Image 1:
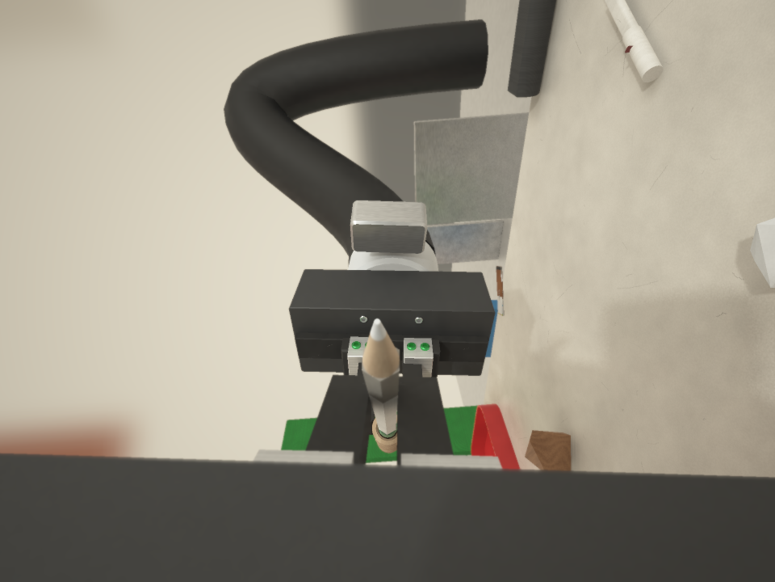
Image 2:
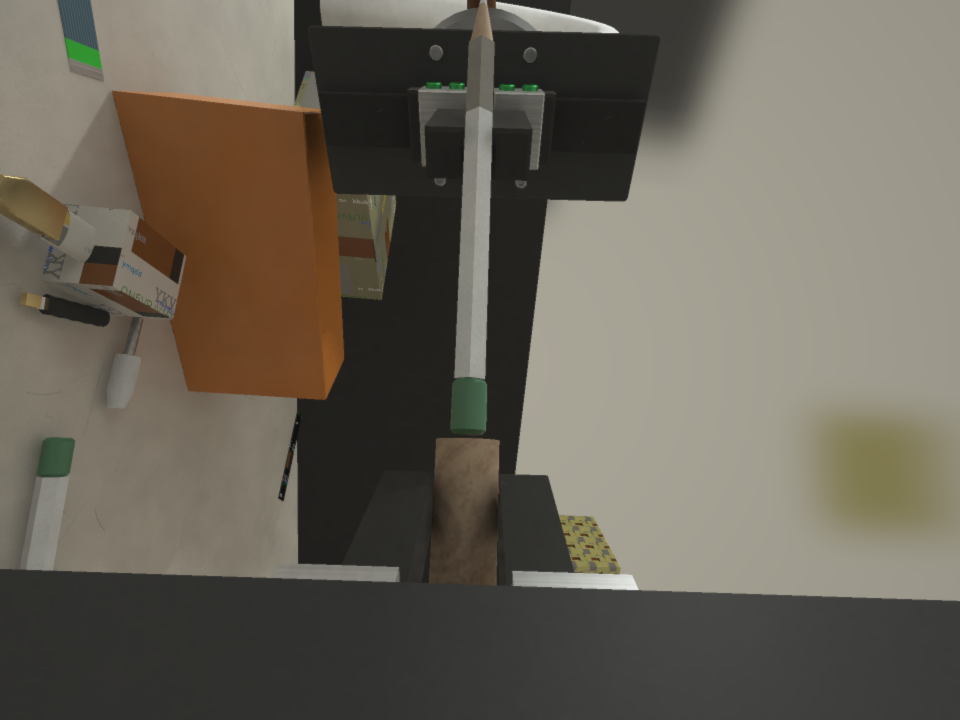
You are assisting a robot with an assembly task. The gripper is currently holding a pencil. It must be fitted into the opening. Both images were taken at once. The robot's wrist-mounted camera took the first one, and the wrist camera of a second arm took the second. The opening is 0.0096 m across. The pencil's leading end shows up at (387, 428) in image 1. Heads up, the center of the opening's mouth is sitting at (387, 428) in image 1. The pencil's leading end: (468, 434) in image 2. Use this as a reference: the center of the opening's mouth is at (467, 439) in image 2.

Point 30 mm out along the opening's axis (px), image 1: (386, 419)
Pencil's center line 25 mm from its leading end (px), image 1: (387, 420)
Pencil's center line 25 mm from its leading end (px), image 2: (471, 335)
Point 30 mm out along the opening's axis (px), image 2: (472, 321)
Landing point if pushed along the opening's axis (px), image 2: (467, 439)
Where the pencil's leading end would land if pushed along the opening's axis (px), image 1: (387, 428)

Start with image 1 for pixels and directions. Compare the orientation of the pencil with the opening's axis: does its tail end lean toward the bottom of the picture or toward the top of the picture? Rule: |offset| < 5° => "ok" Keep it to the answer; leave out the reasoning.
ok
